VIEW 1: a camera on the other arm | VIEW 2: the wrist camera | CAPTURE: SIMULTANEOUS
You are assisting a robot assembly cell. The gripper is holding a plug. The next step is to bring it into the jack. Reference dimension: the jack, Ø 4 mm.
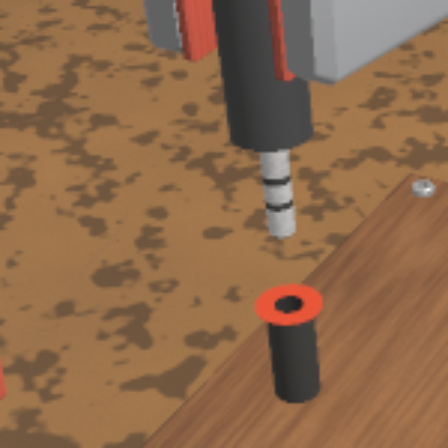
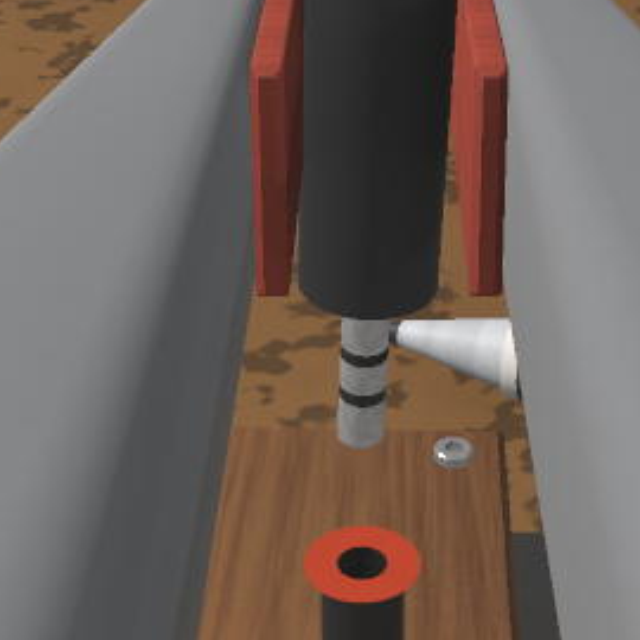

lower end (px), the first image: [282, 233]
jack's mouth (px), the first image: [289, 304]
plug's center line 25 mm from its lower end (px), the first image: [262, 48]
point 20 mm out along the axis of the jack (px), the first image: [275, 176]
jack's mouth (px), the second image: [362, 563]
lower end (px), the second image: [360, 438]
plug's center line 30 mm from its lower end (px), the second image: [377, 80]
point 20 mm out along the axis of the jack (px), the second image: [361, 340]
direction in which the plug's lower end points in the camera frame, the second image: [-0.04, 0.92, 0.40]
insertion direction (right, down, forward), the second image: [0.00, 0.94, 0.34]
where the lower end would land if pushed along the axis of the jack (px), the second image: [360, 563]
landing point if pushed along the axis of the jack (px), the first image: [289, 304]
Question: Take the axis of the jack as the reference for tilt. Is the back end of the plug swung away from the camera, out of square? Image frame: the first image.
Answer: Yes
